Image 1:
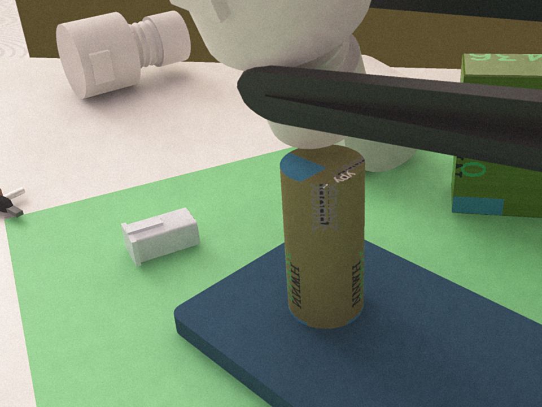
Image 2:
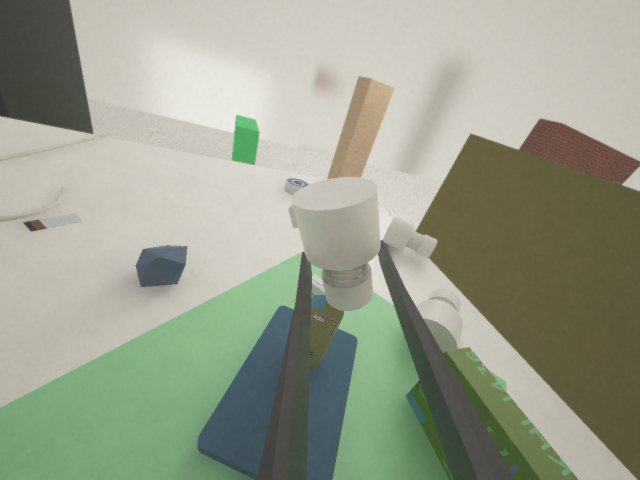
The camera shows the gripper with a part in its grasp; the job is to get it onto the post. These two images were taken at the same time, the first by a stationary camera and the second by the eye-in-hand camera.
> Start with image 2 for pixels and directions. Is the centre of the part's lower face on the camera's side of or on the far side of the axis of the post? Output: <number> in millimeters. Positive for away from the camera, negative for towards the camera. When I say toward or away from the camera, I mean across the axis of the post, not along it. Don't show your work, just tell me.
12
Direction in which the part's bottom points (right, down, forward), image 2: [0.16, 0.84, 0.51]
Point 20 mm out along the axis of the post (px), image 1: (320, 99)
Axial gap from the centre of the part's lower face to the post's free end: 11 mm
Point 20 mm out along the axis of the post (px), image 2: (335, 287)
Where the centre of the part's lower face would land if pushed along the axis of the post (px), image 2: (344, 304)
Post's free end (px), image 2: (326, 308)
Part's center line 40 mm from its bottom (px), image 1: (283, 4)
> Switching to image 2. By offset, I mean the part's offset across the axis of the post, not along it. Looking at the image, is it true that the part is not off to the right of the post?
No
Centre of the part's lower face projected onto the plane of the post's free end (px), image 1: (320, 140)
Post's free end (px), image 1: (322, 163)
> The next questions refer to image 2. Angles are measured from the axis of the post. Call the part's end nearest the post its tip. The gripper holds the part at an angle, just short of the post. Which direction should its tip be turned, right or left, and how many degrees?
Left, 24 degrees
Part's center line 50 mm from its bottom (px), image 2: (339, 230)
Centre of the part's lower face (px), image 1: (319, 108)
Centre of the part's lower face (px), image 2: (349, 293)
